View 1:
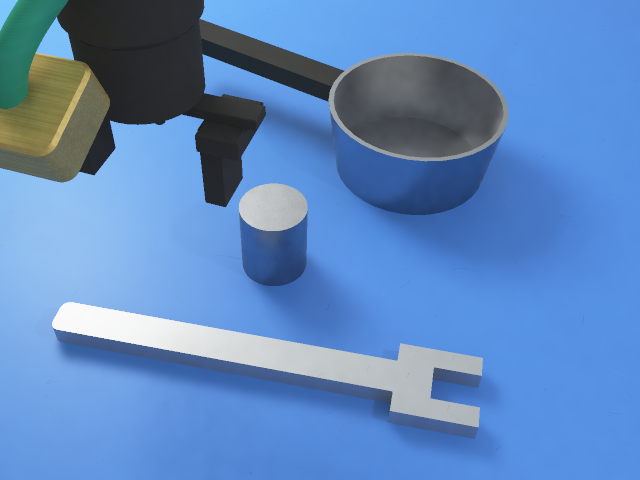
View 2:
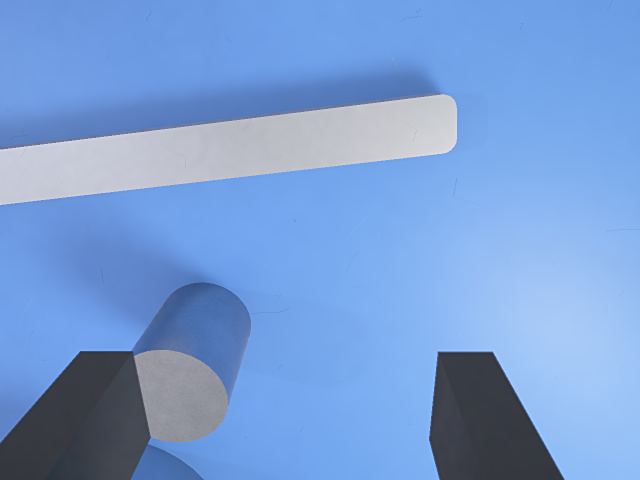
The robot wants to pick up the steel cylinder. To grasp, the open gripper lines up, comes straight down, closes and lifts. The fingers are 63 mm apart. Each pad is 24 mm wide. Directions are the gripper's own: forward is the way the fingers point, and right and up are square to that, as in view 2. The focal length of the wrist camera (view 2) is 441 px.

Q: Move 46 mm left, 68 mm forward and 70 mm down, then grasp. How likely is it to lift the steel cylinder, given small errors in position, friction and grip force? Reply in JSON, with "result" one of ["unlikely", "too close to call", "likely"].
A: {"result": "unlikely"}

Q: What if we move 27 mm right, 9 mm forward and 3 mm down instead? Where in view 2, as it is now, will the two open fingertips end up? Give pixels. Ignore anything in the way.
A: [273, 375] and [537, 375]

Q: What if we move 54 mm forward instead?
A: [208, 279] and [396, 278]

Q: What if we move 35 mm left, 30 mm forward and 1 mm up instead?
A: [64, 315] and [283, 315]

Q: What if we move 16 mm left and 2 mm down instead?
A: [77, 396] and [359, 397]

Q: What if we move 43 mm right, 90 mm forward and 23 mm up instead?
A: [335, 184] and [498, 182]

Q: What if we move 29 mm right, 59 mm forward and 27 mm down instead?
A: [299, 340] and [472, 340]

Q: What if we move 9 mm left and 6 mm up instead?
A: [99, 370] and [390, 370]
